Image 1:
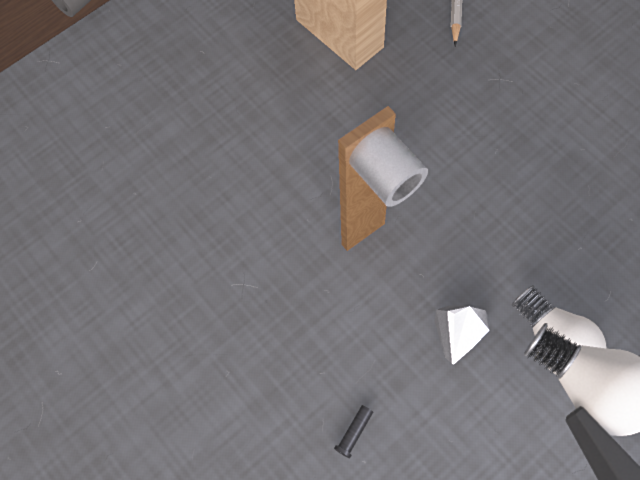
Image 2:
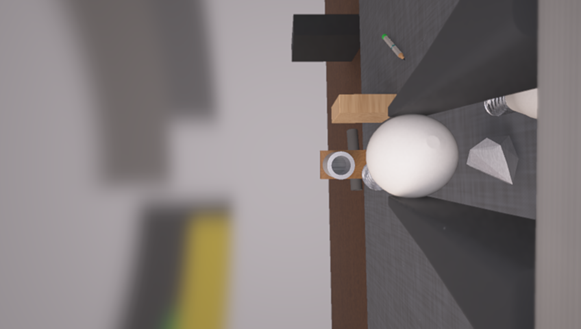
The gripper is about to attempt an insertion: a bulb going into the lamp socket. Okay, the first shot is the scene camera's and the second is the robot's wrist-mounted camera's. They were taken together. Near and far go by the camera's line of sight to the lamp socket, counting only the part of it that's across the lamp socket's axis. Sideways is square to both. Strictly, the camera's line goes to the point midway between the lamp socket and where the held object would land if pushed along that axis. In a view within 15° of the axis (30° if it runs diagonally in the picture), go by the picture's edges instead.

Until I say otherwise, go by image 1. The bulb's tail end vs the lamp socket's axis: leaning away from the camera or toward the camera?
Away
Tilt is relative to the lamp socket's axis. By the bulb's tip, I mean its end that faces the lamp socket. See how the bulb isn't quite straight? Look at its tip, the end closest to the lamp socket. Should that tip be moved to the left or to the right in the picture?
Right
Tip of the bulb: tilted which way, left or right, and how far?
15° to the left
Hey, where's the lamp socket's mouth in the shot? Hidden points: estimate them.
[407, 187]
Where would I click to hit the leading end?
[534, 338]
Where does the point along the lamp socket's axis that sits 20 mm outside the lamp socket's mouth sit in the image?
[435, 219]
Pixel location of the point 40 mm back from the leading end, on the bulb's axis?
[620, 395]
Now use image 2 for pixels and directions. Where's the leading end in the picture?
[376, 175]
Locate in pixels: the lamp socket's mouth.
[341, 165]
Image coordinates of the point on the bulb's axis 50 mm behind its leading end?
[425, 146]
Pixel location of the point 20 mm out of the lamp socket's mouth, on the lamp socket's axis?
[346, 166]
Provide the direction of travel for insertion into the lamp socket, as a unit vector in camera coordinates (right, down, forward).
[-0.03, -0.03, 1.00]
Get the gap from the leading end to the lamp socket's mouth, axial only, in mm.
86.5 mm
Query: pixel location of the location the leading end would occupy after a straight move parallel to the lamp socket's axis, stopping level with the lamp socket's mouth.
[340, 169]
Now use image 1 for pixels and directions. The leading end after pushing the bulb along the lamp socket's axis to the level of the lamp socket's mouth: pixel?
[401, 191]
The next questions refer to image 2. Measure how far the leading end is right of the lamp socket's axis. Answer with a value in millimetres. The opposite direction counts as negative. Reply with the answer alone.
-0.1
